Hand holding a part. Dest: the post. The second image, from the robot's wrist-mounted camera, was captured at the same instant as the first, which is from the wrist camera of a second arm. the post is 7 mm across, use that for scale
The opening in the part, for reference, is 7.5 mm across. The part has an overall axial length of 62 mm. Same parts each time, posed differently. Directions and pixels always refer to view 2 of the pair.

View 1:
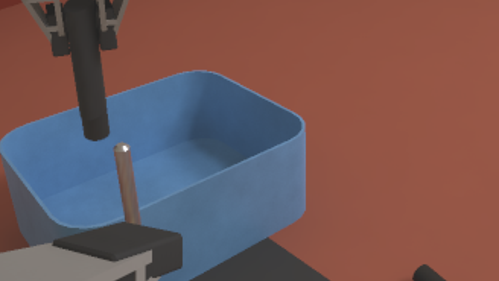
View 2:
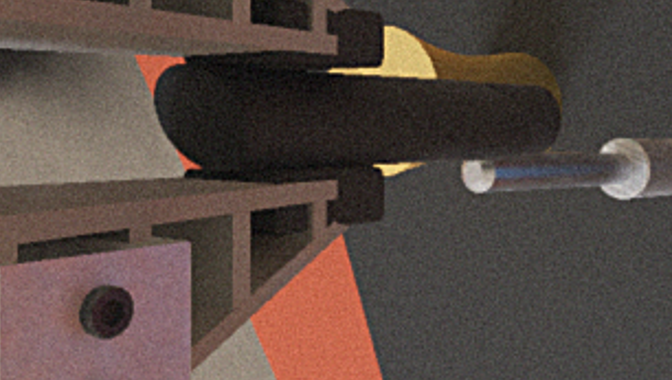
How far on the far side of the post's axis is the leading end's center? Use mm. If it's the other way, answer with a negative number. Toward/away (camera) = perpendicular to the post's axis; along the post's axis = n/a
-12.3

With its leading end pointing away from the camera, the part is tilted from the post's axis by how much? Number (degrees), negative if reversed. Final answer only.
-5
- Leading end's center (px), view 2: (533, 119)
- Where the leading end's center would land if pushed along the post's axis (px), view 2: (535, 119)

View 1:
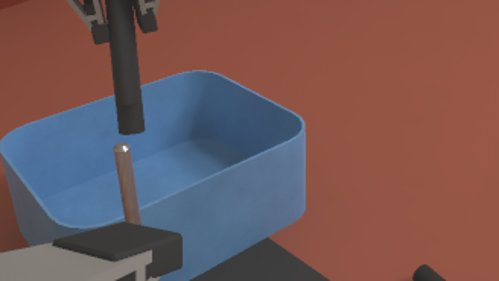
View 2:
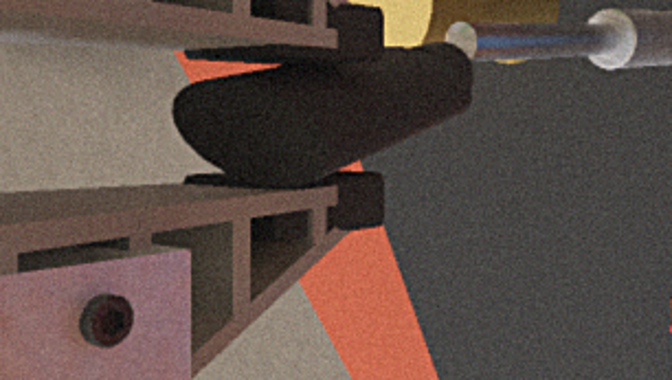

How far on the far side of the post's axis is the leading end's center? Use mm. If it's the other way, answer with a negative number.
-0.5

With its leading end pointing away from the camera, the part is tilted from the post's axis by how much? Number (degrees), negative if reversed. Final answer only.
18
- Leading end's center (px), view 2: (442, 74)
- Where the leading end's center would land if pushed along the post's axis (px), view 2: (458, 73)

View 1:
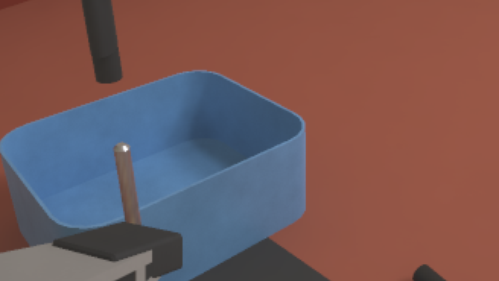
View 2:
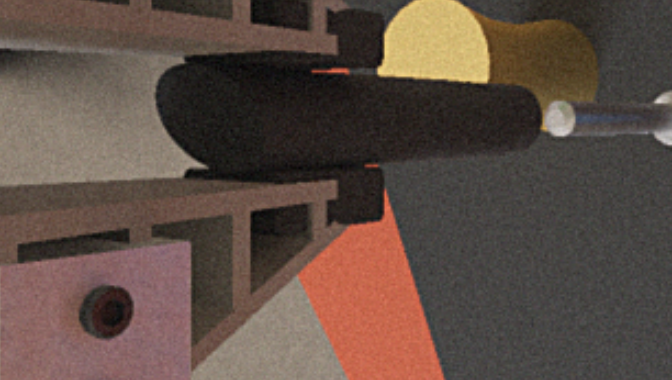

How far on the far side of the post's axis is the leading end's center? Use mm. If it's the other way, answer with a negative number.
-8.4

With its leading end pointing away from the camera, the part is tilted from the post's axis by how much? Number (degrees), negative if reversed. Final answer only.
0
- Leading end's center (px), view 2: (514, 118)
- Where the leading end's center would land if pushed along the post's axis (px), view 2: (593, 118)

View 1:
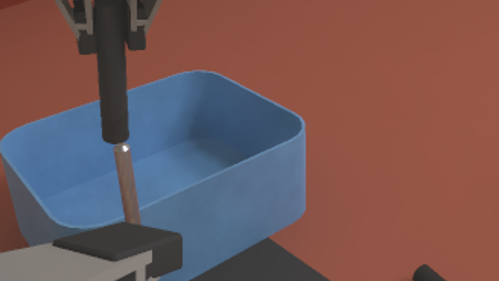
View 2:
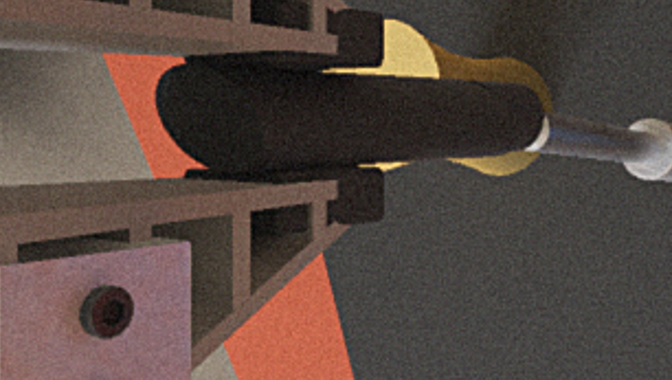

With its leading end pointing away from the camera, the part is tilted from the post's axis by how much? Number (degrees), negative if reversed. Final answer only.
-3
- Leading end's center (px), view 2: (515, 117)
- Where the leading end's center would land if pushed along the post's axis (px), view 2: (527, 119)
